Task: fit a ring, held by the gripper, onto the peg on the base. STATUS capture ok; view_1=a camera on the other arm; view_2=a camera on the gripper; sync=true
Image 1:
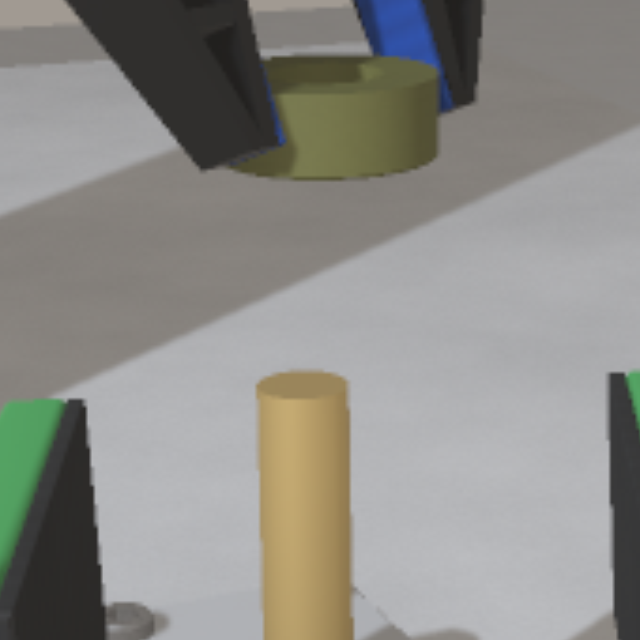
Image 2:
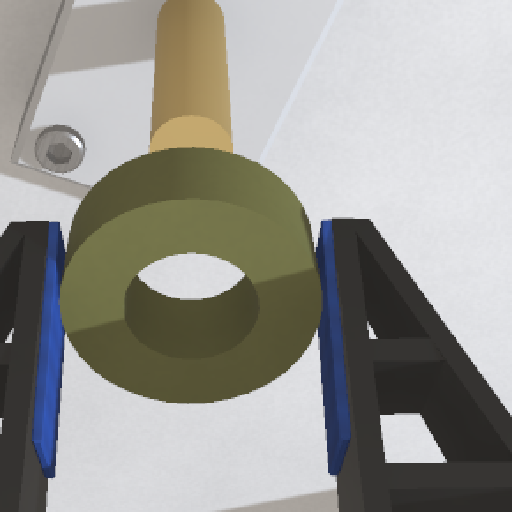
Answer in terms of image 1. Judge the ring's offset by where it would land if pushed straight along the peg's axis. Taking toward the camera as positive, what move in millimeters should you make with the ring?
-3 mm

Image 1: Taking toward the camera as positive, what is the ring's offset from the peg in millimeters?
3 mm

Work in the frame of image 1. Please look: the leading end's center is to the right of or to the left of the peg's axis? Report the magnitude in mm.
right, 3 mm
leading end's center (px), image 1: [327, 155]
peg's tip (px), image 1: [302, 384]
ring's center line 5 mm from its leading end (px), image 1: [326, 99]
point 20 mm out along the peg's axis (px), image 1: [297, 167]
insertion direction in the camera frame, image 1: [0.01, 0.98, 0.21]
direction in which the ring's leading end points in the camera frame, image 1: [0.01, 0.98, 0.21]
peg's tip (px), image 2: [191, 151]
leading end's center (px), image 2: [191, 250]
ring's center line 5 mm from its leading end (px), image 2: [191, 289]
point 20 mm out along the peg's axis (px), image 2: [191, 275]
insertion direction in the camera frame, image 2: [-0.02, -0.56, 0.83]
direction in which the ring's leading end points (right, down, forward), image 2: [-0.02, -0.56, 0.83]
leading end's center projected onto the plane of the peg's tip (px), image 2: [190, 118]
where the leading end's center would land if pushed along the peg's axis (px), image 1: [332, 393]
